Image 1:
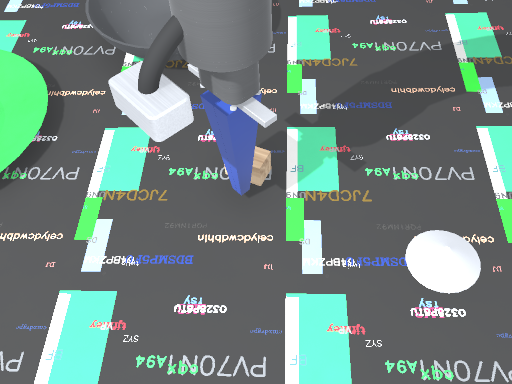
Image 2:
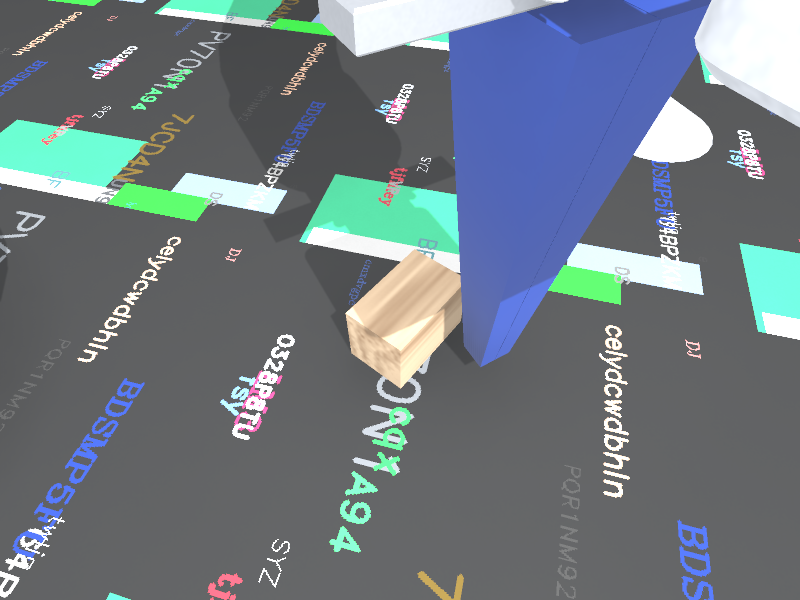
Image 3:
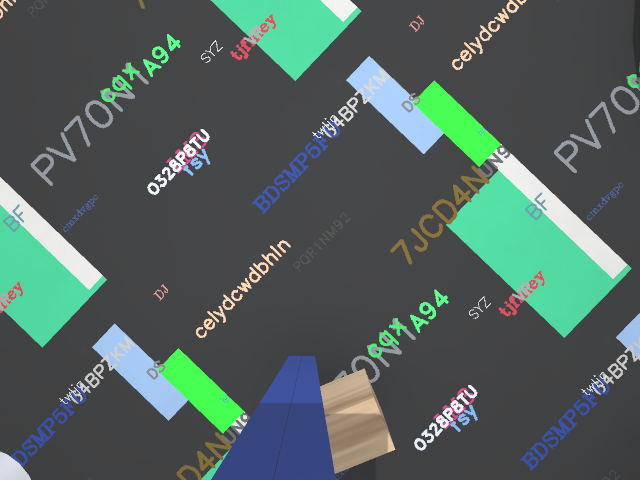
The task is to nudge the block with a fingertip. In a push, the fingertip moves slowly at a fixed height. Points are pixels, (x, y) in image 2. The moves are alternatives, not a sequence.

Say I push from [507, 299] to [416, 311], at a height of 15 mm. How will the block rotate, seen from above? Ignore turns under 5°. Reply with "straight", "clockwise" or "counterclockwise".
counterclockwise

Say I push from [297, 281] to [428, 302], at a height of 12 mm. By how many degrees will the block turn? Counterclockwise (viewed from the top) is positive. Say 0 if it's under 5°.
-24

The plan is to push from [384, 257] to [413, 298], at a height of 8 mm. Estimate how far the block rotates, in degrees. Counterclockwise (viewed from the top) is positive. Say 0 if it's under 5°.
-23

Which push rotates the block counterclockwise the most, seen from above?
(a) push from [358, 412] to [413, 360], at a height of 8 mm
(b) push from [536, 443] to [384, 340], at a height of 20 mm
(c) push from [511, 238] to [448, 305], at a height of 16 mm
(a)

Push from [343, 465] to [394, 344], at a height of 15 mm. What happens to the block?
It slides along with almost no turn.

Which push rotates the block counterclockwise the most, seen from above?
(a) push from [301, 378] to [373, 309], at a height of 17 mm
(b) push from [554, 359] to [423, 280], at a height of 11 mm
(b)
